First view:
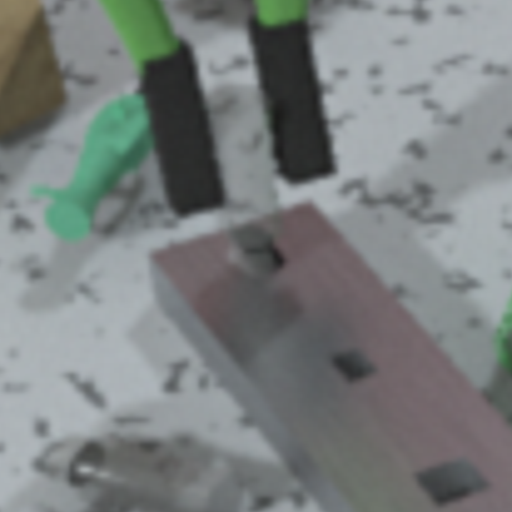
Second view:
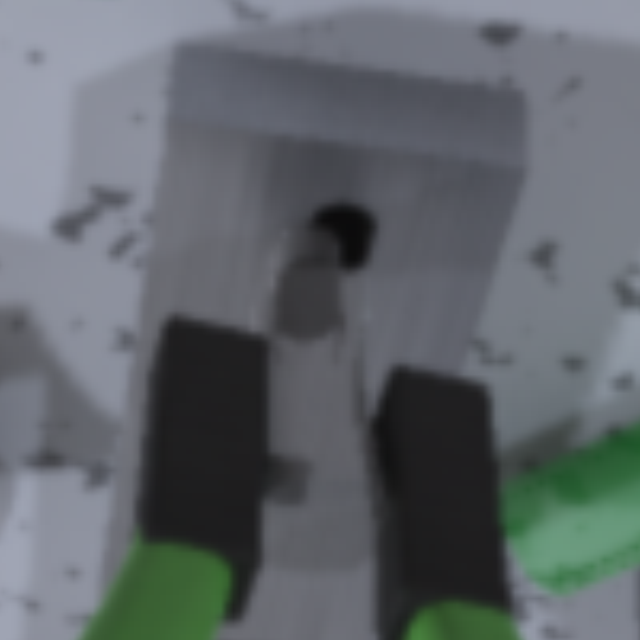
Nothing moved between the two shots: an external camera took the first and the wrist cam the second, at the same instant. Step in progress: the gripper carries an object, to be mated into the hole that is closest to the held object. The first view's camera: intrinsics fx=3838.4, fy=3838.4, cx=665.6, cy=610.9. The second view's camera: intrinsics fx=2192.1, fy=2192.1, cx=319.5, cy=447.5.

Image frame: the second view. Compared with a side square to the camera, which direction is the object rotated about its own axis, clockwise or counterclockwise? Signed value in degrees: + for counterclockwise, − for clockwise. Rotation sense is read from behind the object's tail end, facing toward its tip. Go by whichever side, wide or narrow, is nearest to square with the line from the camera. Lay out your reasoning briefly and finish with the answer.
Across its tip, its midline runs from [273, 260] to [334, 264]
Square to the camera, that would run from [273, 264] to [334, 260]
So it's rolled about 9° clockwise
Answer: -9

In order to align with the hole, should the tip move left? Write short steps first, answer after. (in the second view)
Tip at [304, 262], hole at [339, 239]
Gap along the axis ≈ 1.0 mm
Pushed straight in, it lands at [304, 254]
Its miss has a component of 35.0 px left
Scale that way ≈ 11.65 px/mm
Offset = 35.0 / 11.65 = 3.0 mm
Answer: No

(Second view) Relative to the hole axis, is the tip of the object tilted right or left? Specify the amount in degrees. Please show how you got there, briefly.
Tip at [304, 262]
20 mm back along its center line: [315, 432]
If it were straight, that would be at [295, 445]
The difference has a component of 19.3 px right
At about 12.49 px/mm, that's 19.3 / 12.49 = 1.5 mm
Its tail end leans asin(1.5 / 20) = 4° that way, so its tip points left
Answer: Left, 4 degrees

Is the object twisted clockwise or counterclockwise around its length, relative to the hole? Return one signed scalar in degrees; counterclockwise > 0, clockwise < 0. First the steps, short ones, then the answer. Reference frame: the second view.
Across its tip, its midline runs from [273, 260] to [334, 264]
Matched to the hole, that would run from [273, 259] to [334, 264]
So it's rolled about 2° counterclockwise
Answer: 2

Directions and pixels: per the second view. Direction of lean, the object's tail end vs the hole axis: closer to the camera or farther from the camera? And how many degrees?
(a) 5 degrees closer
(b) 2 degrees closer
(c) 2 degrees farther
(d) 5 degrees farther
a

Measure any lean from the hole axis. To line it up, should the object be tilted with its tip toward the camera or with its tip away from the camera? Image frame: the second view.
Tilt it 5° with its tip toward the camera.

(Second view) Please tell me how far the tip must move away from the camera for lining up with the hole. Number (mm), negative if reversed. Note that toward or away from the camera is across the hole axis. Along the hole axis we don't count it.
-1.9
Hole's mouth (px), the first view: [263, 257]
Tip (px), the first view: [253, 264]
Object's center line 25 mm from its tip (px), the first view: [241, 127]
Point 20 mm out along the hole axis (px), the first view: [251, 155]
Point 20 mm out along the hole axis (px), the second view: [333, 422]
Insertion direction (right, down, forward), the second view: [0.03, -0.79, 0.62]
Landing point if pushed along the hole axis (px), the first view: [254, 269]

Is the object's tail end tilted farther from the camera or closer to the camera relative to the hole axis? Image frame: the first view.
Farther

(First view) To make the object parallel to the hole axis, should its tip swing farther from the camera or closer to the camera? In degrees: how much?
Farther, 6 degrees
